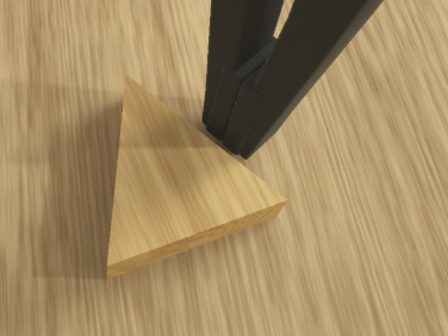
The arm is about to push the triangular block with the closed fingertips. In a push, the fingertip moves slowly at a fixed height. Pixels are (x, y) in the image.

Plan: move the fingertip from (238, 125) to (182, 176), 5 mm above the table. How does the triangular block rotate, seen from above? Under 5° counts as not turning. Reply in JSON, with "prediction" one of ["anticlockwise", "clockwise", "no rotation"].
{"prediction": "no rotation"}
